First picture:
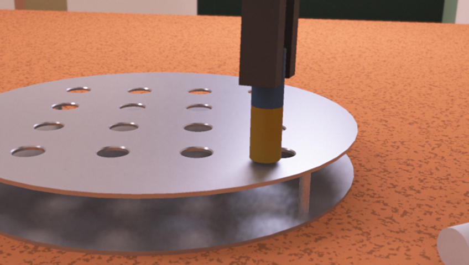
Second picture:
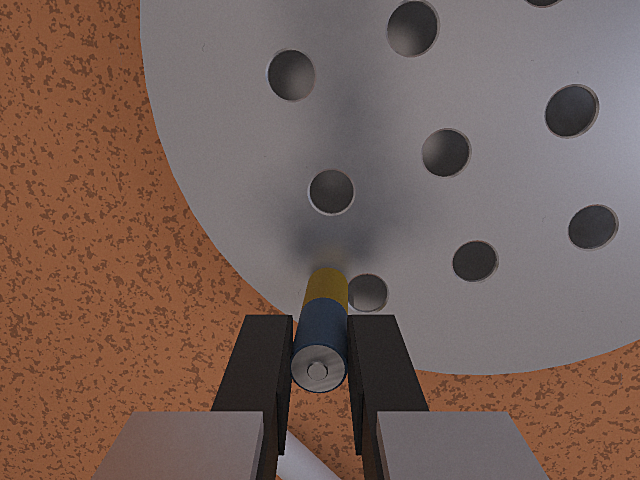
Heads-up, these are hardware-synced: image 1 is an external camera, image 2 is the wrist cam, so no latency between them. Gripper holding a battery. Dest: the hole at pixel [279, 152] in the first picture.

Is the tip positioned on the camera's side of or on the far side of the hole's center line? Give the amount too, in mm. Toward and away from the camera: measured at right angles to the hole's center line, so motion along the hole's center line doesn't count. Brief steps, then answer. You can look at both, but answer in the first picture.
The first picture: tip at [265, 158], hole at [279, 152]
The second picture: tip at [327, 286], hole at [366, 294]
Let g be the gap along the axis, d the offset away from the first picture's camera, and s the offset to the right in the first picture
s ≈ -6.4 mm
In the first picture it looks -2.8 mm out along the axis: 0.94 g + 0.34 d = -2.8
In the second picture it looks -13.3 mm across the axis (right is positive): 0.99 d + 0.11 s = -13.3
Solving: g = 1.6 mm, d = -12.7 mm
Final answer: 12.7 mm to the camera's side

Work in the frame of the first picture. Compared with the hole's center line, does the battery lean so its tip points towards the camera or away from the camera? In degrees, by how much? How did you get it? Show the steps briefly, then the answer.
If it were straight, the battery would be seen about 70° from end-on
It's seen about 70° from end-on
Its tail end leans 70 - 70 = 0°
Final answer: 0°

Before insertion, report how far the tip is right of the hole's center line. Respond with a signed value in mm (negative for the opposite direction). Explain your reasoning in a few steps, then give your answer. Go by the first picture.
Tip at [265, 158], hole at [279, 152]
Gap along the axis ≈ 1.5 mm
Pushed straight in, it lands at [264, 161]
Its miss has a component of 13.9 px left
Scale that way ≈ 2.19 px/mm
Offset = 13.9 / 2.19 = 6.3 mm
Final answer: -6.3
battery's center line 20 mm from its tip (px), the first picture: [266, 115]
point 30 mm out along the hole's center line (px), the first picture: [282, 90]
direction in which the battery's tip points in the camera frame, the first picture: [-0.02, 0.95, 0.31]
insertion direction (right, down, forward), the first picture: [-0.02, 0.95, 0.31]
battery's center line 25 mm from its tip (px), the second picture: [323, 319]
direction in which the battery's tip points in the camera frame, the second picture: [0.07, -0.29, 0.95]
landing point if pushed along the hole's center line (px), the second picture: [328, 284]
